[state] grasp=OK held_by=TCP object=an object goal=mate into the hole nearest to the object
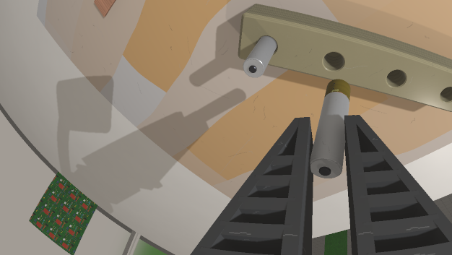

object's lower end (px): (338, 88)
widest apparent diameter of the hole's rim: 21 px
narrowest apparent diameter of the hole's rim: 18 px
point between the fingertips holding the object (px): (328, 133)
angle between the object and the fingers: 8.1°
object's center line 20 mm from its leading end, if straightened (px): (338, 118)
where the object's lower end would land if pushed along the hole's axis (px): (338, 57)
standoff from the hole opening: 31 mm
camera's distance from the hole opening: 13.9 cm
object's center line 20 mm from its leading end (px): (333, 118)
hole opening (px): (333, 61)
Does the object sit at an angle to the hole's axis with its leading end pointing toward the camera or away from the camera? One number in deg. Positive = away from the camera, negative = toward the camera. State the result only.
-1.3
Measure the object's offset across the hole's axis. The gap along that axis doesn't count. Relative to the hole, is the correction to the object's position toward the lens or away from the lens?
Away from the lens
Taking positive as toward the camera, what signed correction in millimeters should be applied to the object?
-3 mm
